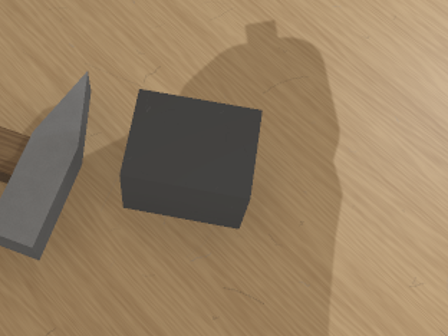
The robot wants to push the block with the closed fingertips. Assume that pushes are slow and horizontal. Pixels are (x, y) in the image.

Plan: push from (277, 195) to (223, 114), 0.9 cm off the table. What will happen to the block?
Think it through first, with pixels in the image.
In the image, it goes mostly up.
The center of mass is at (190, 160). Projected to the push's height, it's at (188, 172).
The push's line passes right of the center of mass.
Pushing up, right of the center of mass, turns it counterclockwise.
Answer: It slides, and turns counterclockwise by about 25° (seen from above).
